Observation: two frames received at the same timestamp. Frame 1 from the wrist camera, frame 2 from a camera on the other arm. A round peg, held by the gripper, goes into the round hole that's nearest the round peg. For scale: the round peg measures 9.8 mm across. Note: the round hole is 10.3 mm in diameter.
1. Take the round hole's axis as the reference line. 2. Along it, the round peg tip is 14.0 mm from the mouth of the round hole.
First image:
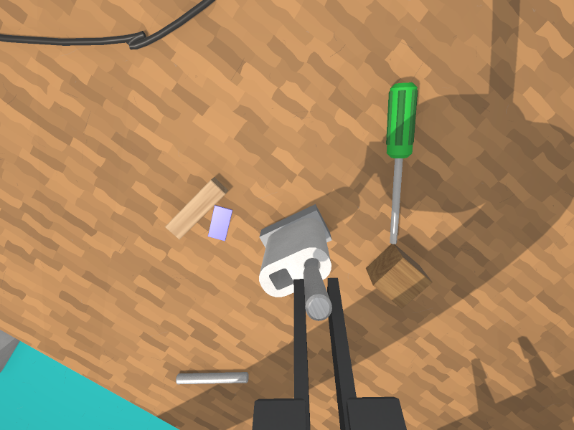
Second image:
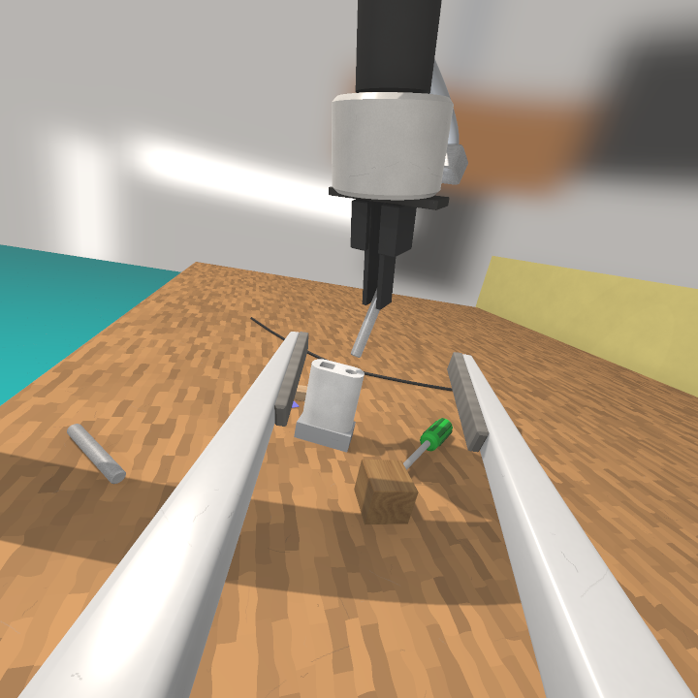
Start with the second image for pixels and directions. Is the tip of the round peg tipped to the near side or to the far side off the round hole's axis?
Near side
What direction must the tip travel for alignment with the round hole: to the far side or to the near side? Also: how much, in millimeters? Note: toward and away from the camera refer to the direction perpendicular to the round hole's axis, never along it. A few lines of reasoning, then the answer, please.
The second image: tip at [355, 356], round hole at [351, 371]
The first image: tip at [311, 273], round hole at [312, 265]
Let g be the gap along the axis, d the offset away from the second image's camera, and s the offset to the right in the second image
s ≈ 0.3 mm
In the second image it looks 14.0 mm out along the axis: 0.93 g + 0.37 d = 14.0
In the first image it looks 4.4 mm out along the axis: 0.47 g - 0.79 d - 0.39 s = 4.4
Solving: g = 14.0 mm, d = 2.6 mm
Answer: Near side, 2.6 mm
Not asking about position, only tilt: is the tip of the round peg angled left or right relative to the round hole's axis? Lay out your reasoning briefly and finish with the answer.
Tip at [355, 356]
30 mm back along its center line: [367, 324]
If it were straight, that would be at [362, 324]
The difference has a component of 5.9 px right
At about 1.15 px/mm, that's 5.9 / 1.15 = 5.1 mm
Its rear end leans asin(5.1 / 30) = 10° that way, so its tip points left
Answer: Left
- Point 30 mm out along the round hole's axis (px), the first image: [314, 291]
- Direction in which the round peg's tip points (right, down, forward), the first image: [0.04, 0.02, 1.00]
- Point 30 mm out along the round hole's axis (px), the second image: [358, 340]
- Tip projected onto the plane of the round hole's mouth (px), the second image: [352, 370]
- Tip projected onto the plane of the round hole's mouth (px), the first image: [310, 262]
